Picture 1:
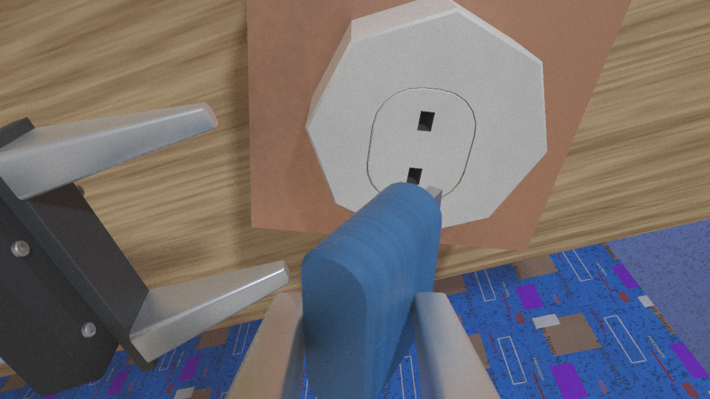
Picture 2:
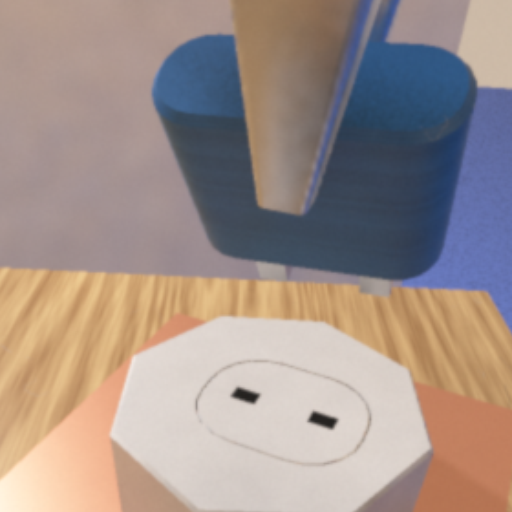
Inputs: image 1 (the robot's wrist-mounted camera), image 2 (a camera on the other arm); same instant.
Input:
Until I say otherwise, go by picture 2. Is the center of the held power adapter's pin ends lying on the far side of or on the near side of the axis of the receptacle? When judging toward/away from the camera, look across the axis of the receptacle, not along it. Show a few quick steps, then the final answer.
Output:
Picture 2: leading end at [325, 280], receptacle at [283, 407]
Picture 1: leading end at [431, 229], receptacle at [419, 150]
Let g be the gap along the axis, d the offset away from picture 2's camera, and s the offset to the right in picture 2
s ≈ 6.0 mm
In picture 2 it looks 28.4 mm out along the axis: 0.76 g + 0.65 d - 0.02 s = 28.4
In picture 1 it looks -3.1 mm across the axis (right is positive): 0.99 d - 0.16 s = -3.1
Solving: g = 39.4 mm, d = -2.2 mm
Answer: Near side
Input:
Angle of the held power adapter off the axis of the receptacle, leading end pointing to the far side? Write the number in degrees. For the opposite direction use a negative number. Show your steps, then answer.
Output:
If it were straight, the held power adapter would be seen about 62° from end-on
It's seen about 32° from end-on
Its rear end leans 62 - 32 = 30° to the near side, so its leading end points to the far side
Answer: 30
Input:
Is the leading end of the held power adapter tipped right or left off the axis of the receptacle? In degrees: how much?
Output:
Right, 8 deg
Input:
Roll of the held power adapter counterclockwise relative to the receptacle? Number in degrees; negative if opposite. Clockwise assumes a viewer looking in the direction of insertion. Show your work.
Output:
Across its leading end, its midline runs from [263, 271] to [390, 290]
Matched to the receptacle, that would run from [265, 265] to [389, 296]
So it's rolled about 6° counterclockwise
Answer: 6
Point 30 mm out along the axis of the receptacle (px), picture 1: [432, 194]
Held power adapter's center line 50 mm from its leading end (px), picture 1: [335, 342]
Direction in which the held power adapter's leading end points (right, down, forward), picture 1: [0.52, -0.41, 0.75]
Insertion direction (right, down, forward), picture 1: [0.00, -0.54, 0.84]
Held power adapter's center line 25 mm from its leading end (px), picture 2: [317, 204]
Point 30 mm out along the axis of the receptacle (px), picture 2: [294, 309]
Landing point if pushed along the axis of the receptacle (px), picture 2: [305, 415]
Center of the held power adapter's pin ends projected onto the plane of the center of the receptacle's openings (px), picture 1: [415, 165]
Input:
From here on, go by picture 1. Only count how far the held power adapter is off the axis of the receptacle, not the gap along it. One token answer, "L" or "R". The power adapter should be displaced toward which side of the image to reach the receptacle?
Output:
R
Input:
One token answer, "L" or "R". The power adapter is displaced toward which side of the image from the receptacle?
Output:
L
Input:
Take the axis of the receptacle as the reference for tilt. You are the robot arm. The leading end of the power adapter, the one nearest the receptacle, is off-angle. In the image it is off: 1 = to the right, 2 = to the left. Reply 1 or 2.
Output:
1
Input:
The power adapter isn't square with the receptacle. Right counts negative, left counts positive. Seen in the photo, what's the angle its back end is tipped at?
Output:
29°
